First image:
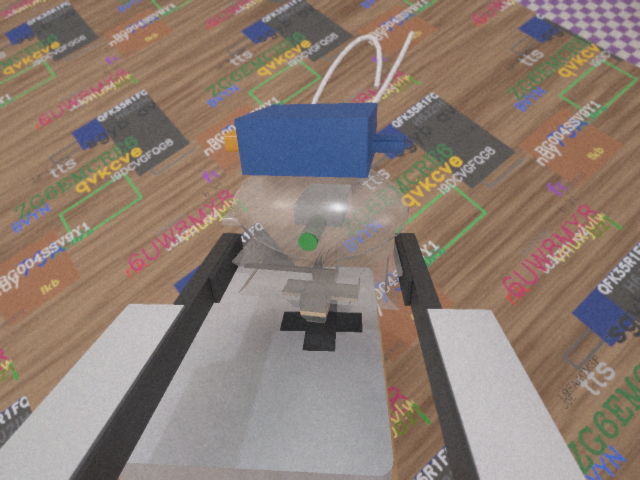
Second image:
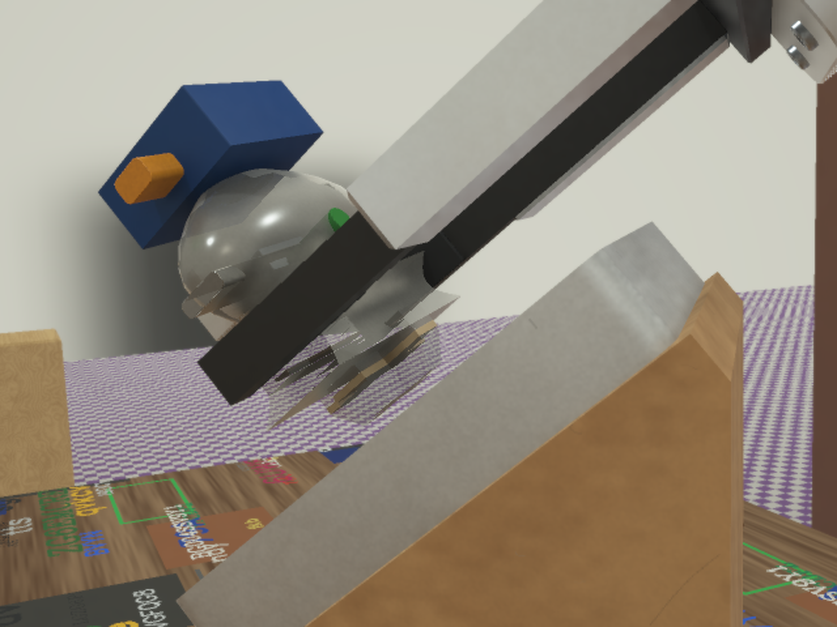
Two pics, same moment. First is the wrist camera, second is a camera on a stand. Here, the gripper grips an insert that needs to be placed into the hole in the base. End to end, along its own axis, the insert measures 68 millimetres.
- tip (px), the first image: (322, 305)
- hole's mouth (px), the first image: (321, 321)
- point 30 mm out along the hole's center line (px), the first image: (318, 249)
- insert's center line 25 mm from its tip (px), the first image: (319, 245)
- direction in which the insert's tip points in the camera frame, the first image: [0.04, 0.89, 0.46]
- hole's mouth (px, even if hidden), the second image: (430, 400)
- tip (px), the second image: (402, 394)
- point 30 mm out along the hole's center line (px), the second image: (336, 283)
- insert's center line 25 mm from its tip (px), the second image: (324, 297)
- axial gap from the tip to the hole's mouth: 4 mm
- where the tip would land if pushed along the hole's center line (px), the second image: (416, 412)
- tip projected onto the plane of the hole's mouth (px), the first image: (322, 314)

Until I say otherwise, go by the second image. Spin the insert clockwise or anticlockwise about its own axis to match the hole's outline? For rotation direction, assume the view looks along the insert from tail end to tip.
anticlockwise

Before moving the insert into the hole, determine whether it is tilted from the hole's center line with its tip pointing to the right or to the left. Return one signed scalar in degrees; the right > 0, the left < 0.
0.2

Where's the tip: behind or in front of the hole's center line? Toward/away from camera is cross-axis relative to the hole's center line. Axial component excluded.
behind

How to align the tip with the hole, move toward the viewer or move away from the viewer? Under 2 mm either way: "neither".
neither

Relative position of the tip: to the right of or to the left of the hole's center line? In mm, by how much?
3 mm left

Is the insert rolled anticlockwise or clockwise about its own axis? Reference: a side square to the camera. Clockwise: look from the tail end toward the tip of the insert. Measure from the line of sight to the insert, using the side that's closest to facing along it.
clockwise

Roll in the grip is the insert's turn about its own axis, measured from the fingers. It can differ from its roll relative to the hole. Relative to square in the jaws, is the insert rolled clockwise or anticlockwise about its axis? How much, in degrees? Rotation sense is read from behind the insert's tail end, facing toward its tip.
8.0 deg clockwise
